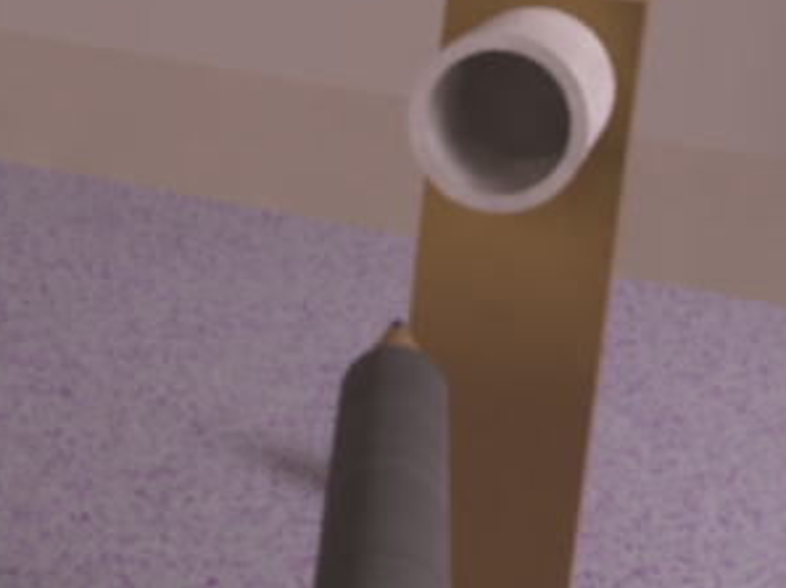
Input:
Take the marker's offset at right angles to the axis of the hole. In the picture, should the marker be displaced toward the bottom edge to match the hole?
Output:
No

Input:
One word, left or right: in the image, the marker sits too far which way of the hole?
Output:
left

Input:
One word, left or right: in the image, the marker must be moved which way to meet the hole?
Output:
right

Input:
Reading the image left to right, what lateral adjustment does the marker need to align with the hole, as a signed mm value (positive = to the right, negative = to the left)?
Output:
+10.3 mm

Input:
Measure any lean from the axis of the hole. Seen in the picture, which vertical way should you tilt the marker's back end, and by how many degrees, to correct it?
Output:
Up, 5°

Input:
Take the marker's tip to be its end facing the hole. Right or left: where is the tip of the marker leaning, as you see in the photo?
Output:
left
